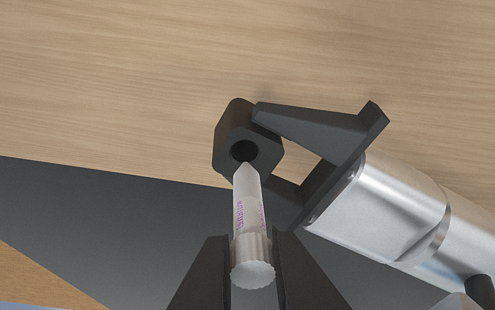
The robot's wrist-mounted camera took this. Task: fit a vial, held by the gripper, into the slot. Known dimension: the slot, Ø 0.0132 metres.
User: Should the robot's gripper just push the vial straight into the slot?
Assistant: Yes. It's lined up and straight, so push it straight in.
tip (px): [245, 164]
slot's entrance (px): [244, 152]
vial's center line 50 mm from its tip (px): [251, 251]
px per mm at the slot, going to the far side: 1.7
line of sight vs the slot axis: 34°
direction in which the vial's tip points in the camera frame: [-0.04, -0.56, 0.83]
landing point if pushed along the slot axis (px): [244, 153]
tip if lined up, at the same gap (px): [245, 163]
